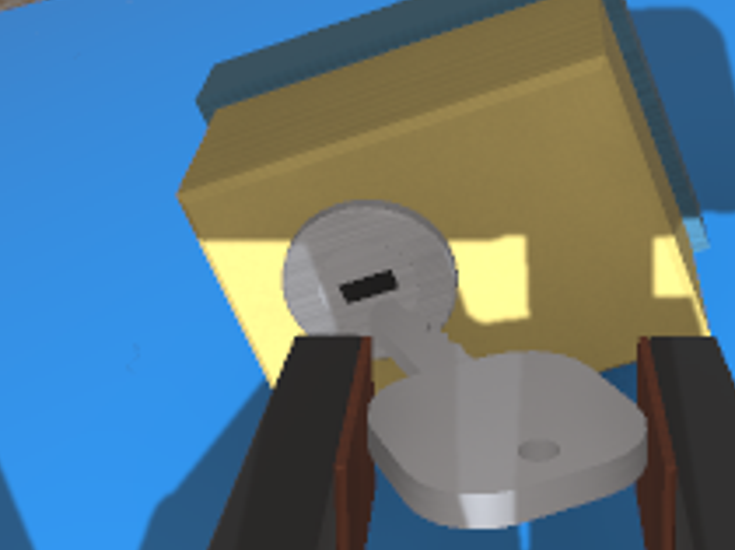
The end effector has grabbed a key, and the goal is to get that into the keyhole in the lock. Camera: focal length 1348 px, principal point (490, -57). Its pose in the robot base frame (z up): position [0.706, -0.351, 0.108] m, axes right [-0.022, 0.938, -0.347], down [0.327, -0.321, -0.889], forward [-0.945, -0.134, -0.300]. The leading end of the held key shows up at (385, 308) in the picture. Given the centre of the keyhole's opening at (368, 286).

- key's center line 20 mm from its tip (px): (452, 377)
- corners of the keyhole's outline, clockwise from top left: (338, 285), (391, 269), (399, 288), (347, 304)
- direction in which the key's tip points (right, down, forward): [-0.43, -0.12, 0.90]
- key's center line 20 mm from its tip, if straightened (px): (367, 418)
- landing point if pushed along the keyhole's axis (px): (388, 288)
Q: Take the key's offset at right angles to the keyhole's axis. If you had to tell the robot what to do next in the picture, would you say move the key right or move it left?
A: I'd say move it left.
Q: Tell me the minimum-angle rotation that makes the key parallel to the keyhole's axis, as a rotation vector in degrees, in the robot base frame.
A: [0, 1, -29]
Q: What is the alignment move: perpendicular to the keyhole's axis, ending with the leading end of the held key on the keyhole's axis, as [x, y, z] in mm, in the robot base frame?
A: [0.0, -2.2, 1.1]
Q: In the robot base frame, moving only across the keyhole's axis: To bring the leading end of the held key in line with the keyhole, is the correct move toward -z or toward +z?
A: +z
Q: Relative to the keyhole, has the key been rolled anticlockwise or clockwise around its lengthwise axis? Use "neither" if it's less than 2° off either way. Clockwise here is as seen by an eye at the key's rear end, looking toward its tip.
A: clockwise
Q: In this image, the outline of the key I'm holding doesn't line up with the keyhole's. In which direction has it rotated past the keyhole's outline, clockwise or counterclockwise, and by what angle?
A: Clockwise, 20°.
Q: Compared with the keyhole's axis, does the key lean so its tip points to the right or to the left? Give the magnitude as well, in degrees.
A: 24° left
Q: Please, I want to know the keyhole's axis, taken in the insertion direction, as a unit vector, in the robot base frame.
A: [-1.00, 0.00, 0.00]
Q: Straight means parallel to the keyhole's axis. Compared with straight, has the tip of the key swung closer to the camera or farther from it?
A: farther
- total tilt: 29°
